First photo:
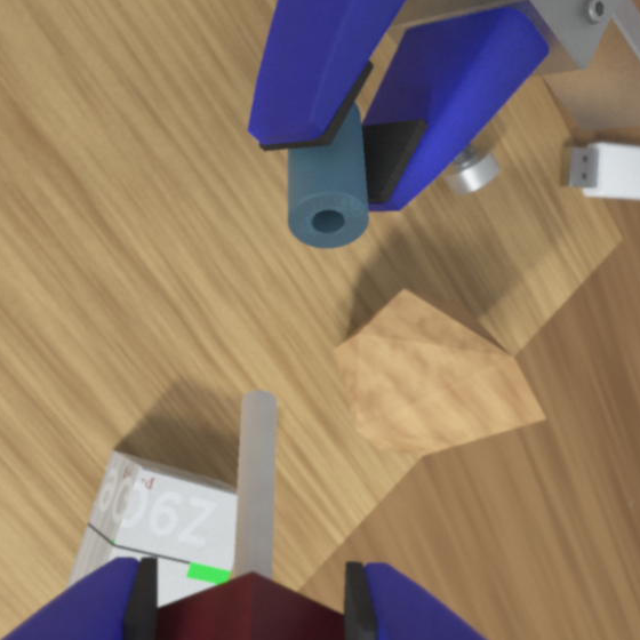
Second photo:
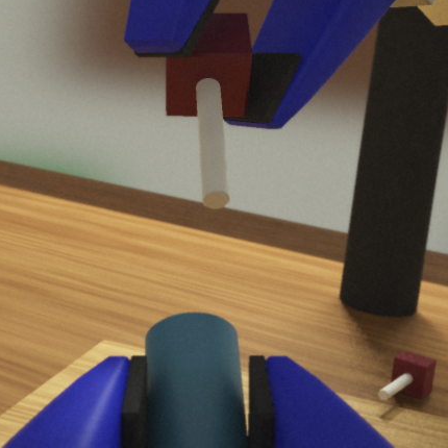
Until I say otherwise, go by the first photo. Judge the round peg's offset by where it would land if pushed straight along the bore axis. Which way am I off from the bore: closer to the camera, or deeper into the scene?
Deeper into the scene.
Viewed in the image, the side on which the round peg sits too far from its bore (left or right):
Left
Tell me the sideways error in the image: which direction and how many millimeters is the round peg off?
Left, 9.4 mm
